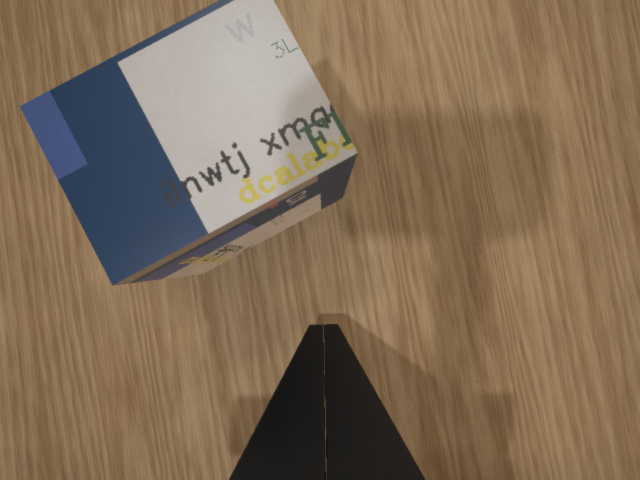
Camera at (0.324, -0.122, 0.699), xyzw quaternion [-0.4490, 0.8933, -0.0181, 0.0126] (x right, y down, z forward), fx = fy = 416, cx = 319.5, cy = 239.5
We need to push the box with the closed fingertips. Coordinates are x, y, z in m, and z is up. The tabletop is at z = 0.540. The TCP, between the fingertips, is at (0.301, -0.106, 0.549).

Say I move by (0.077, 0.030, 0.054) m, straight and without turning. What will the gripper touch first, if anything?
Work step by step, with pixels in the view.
Path of the gripper's tip: (323, 335) to (22, 188)
Height above the table: 0.009 m to 0.063 m
After 0.048 m, a finger hits the box at (188, 264).
Answer: The box

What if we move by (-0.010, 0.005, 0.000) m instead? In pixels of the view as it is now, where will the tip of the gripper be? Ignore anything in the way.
(328, 366)

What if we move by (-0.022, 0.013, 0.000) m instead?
(330, 409)
